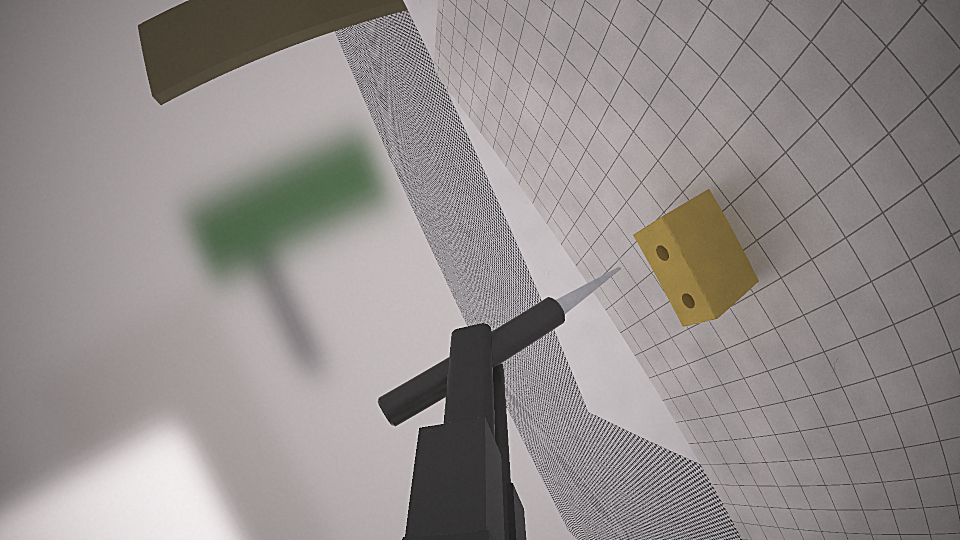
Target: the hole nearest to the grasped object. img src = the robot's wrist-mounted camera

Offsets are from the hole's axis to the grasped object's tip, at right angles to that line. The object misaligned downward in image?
No

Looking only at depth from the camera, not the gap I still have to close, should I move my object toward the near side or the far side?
Toward the near side.

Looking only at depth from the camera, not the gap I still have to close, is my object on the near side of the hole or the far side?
It's on the far side.

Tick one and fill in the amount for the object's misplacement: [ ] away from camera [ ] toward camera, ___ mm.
Away from camera, 3.3 mm

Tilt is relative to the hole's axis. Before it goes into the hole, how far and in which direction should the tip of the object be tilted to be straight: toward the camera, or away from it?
2° away from the camera

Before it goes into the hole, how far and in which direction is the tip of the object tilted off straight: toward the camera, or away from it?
2° toward the camera

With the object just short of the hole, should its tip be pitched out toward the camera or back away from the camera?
Back away from the camera

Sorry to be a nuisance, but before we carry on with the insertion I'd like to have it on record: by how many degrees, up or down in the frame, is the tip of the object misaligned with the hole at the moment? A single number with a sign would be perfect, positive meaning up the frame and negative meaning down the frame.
+2°

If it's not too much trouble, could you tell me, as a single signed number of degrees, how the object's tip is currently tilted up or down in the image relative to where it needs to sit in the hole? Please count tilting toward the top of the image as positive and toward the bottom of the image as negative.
+2°
